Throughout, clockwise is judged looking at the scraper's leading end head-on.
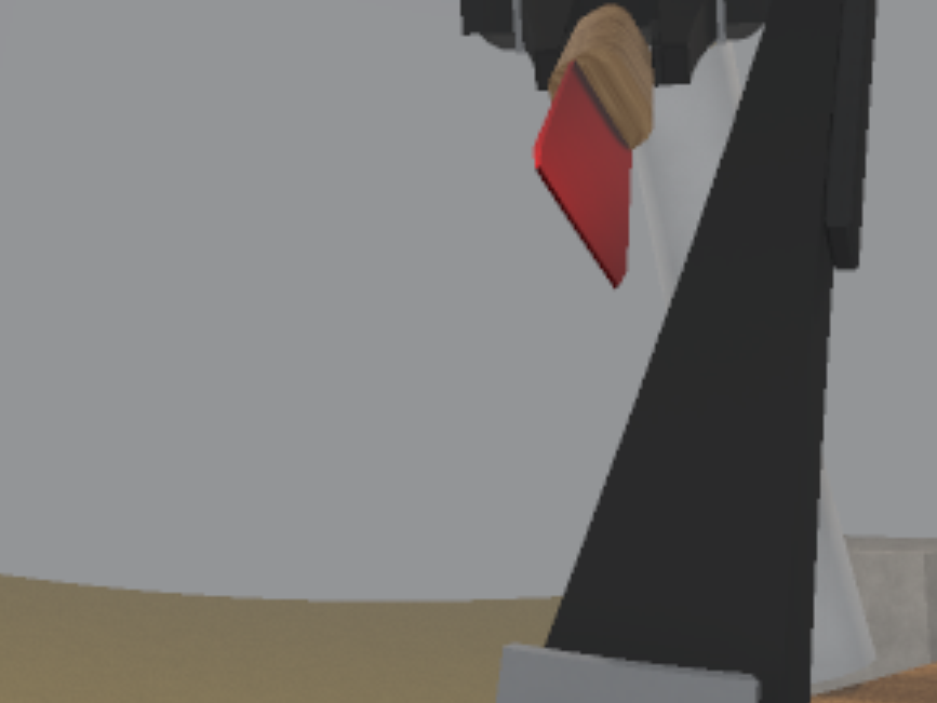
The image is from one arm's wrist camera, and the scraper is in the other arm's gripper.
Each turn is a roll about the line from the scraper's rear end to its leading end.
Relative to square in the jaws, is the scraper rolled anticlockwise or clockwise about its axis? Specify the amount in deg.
27.5 degrees anticlockwise

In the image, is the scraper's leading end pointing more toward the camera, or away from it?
Toward
